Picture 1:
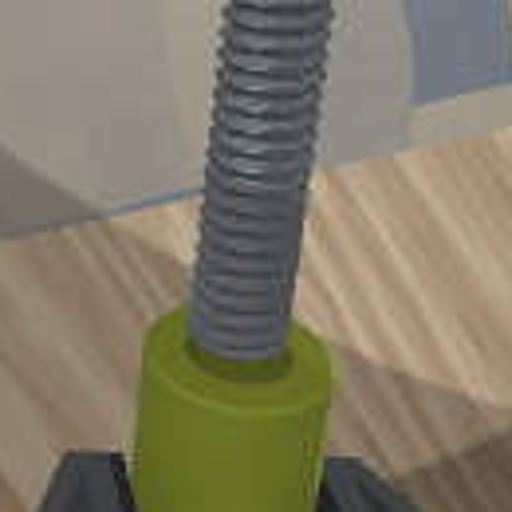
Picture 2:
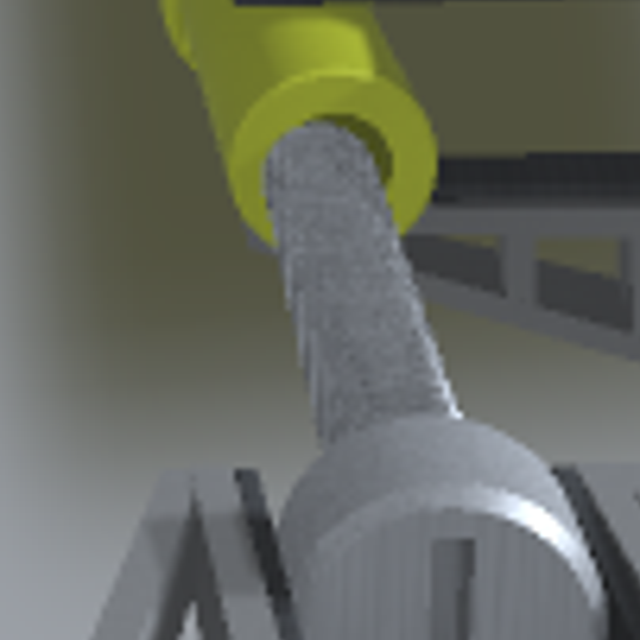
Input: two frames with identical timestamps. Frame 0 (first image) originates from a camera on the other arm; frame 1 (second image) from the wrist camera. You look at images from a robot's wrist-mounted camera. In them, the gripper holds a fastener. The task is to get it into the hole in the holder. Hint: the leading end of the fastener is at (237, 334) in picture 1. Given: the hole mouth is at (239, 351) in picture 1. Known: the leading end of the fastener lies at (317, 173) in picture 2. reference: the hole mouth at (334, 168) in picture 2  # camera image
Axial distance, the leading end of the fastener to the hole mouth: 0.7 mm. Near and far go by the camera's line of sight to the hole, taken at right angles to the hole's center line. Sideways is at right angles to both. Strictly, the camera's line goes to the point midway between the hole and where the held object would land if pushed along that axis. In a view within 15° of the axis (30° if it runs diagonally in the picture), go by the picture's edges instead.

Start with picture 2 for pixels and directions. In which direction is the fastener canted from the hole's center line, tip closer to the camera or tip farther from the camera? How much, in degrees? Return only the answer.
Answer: 1.4° farther
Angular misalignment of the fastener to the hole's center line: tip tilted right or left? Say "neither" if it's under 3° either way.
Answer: neither
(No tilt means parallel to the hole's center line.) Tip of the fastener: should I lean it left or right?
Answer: Left.
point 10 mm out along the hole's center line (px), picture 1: (252, 239)
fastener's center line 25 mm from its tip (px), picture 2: (365, 340)
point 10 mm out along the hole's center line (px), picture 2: (358, 230)
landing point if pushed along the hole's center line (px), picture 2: (316, 169)
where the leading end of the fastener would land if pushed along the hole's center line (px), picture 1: (236, 341)
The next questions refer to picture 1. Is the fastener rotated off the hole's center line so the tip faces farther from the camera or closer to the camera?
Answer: closer
